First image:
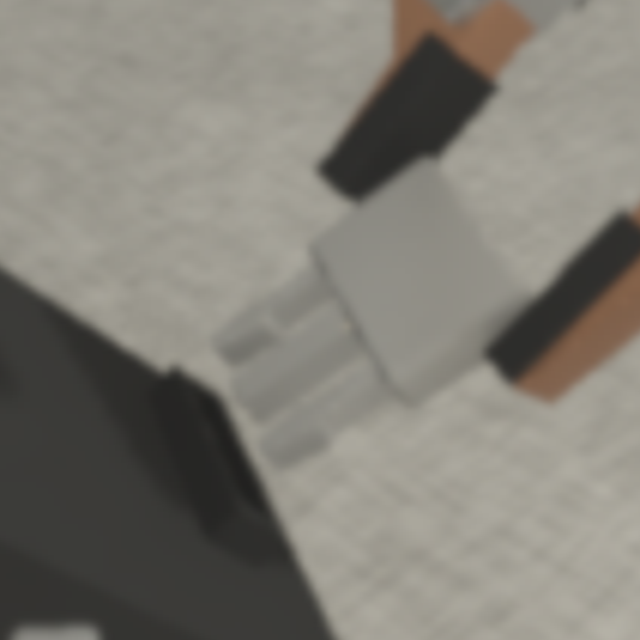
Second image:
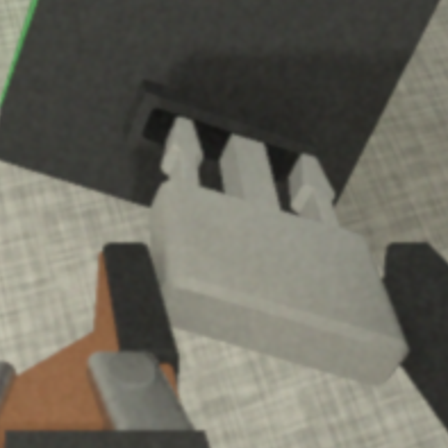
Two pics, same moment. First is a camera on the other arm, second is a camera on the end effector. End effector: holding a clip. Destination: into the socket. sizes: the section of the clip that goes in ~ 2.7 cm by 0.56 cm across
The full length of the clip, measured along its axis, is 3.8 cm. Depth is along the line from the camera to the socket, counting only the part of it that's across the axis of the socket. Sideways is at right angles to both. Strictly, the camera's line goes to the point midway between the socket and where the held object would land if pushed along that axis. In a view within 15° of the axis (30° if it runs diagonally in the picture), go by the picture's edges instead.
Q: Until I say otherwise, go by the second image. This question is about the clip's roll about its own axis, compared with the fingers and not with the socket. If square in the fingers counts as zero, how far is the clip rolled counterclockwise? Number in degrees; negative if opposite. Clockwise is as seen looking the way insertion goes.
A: -15

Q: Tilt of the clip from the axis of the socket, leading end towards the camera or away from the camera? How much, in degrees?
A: 7° towards

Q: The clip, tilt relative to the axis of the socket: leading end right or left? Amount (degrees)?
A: 8° right

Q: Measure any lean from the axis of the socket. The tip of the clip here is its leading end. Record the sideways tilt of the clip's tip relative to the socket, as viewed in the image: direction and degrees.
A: Right, 8°

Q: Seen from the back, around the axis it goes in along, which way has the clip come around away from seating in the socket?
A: Counterclockwise

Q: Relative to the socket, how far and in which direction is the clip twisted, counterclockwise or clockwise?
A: It's twisted 2° counterclockwise.

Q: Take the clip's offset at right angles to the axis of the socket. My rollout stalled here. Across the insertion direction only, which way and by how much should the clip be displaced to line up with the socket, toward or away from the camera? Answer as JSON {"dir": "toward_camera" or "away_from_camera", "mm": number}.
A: {"dir": "away_from_camera", "mm": 1}

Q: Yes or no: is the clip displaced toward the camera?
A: Yes
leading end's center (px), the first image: (243, 404)
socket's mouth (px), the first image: (230, 447)
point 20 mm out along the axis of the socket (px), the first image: (334, 347)
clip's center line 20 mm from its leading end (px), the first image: (366, 317)
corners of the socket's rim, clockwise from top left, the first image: (187, 377), (217, 396), (276, 523), (244, 504)
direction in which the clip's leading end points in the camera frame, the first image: [-0.79, 0.54, 0.30]
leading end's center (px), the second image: (241, 150)
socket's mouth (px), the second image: (220, 145)
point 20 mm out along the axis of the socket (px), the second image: (246, 206)
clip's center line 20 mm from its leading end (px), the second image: (258, 233)
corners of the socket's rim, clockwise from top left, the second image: (152, 105), (301, 154), (286, 184), (139, 137)
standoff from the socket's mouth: 6 mm
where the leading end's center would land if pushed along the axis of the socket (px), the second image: (233, 135)
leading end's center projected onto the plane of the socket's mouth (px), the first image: (214, 432)
